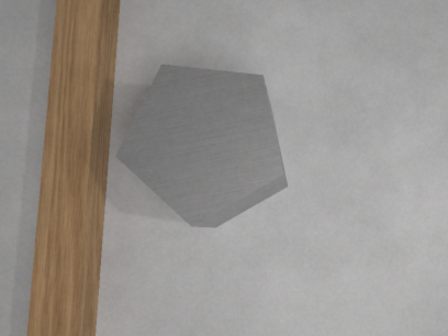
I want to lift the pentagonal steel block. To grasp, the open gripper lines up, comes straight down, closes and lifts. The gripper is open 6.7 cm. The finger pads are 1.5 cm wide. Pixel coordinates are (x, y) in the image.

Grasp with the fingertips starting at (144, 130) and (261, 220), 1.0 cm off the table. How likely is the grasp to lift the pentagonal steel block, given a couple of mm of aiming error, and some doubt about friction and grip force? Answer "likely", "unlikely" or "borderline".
borderline
